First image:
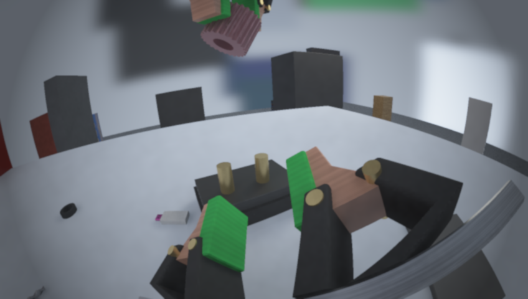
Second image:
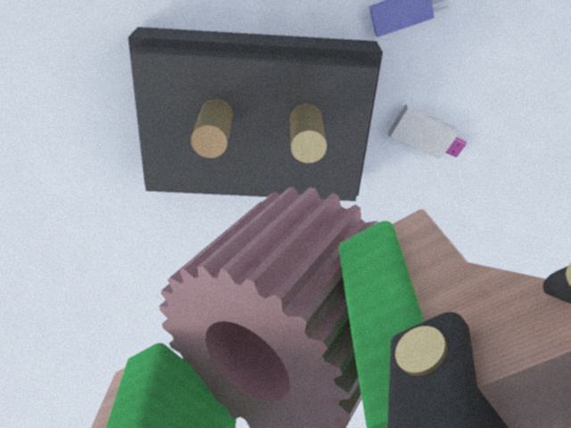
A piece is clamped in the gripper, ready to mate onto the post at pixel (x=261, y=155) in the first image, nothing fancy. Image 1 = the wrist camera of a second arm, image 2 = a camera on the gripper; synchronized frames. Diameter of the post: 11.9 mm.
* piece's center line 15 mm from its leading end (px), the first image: (233, 25)
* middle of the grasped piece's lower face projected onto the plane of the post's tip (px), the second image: (303, 89)
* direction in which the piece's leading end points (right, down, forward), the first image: [-0.40, 0.92, 0.07]
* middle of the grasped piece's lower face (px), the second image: (322, 270)
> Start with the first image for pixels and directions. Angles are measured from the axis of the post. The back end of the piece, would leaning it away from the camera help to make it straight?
No
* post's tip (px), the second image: (209, 141)
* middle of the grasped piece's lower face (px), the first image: (223, 44)
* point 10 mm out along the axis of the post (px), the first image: (260, 144)
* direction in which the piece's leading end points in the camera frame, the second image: [0.52, -0.48, 0.70]
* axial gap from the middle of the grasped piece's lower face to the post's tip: 87 mm
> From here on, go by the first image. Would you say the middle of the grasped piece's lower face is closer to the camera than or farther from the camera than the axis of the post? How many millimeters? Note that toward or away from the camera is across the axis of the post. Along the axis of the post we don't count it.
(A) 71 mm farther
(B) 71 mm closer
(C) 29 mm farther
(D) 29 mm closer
D
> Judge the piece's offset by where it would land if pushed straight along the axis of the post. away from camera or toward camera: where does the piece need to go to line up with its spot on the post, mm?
away from camera, 29 mm
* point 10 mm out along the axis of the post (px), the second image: (205, 155)
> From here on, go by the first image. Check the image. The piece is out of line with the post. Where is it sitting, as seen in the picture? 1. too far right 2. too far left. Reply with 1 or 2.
2
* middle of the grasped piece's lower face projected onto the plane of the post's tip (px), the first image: (235, 174)
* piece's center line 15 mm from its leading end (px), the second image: (275, 326)
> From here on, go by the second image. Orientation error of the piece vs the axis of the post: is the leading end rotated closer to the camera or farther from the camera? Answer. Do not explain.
closer
